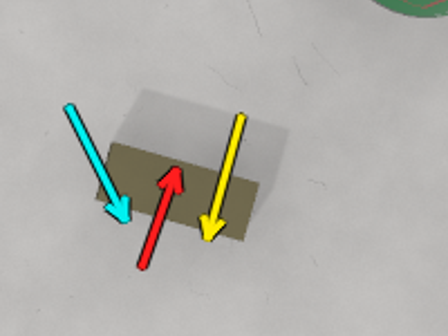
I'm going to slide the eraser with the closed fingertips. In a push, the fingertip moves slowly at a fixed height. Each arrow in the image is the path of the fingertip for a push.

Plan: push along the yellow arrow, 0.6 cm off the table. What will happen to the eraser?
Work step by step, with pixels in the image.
The push goes from (241, 116) to (207, 237).
In the image, it goes mostly down.
The center of mass is at (176, 191).
The push's line passes right of the center of mass.
Pushing down, right of the center of mass, turns it clockwise.
Answer: It slides, and turns clockwise by about 50° (seen from above).
